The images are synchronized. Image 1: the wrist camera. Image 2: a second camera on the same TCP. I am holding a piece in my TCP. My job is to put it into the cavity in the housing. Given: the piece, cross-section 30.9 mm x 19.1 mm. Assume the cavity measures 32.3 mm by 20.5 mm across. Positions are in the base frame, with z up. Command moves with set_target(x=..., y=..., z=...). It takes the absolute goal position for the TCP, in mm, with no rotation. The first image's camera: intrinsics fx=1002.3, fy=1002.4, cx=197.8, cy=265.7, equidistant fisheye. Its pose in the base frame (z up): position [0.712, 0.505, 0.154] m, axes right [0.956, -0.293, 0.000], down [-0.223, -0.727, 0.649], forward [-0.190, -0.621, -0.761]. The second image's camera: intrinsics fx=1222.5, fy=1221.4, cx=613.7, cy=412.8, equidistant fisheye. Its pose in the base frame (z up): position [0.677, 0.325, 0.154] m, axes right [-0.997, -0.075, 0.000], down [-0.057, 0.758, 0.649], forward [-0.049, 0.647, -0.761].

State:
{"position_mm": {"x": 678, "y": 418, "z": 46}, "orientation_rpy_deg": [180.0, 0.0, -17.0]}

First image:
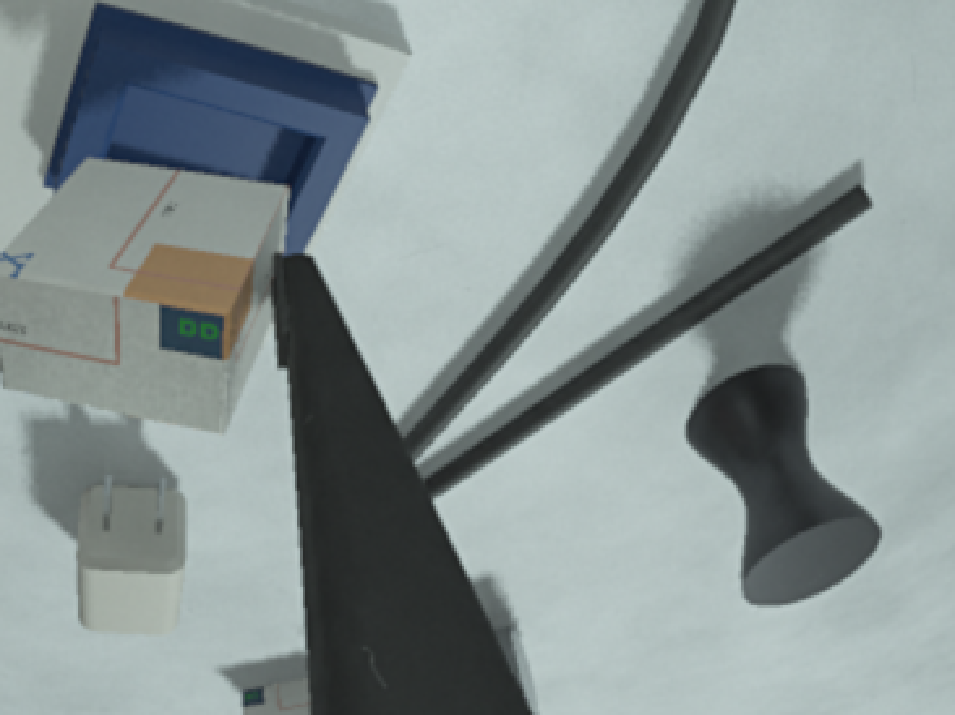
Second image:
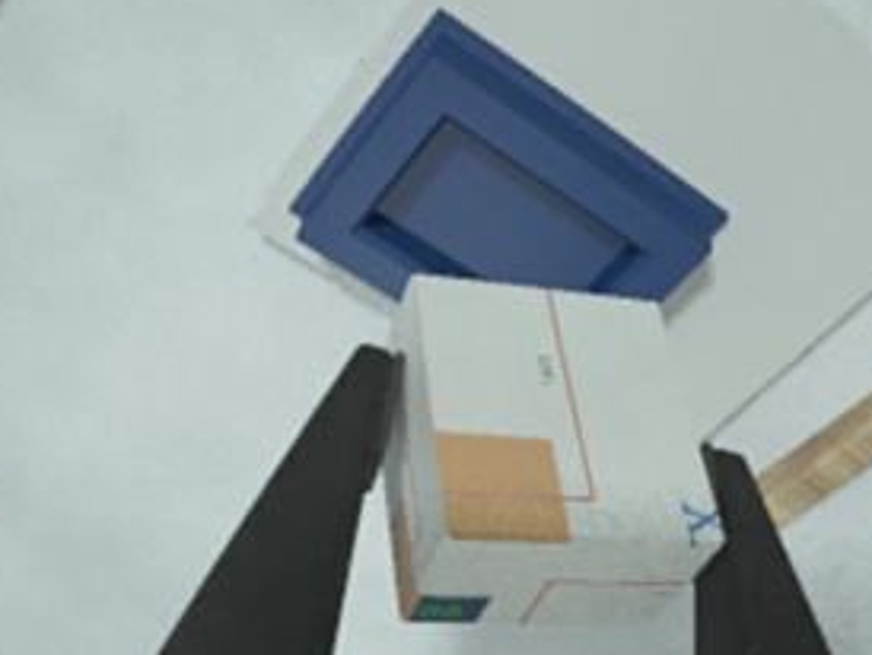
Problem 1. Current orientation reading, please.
[180.0, 0.0, -17.0]
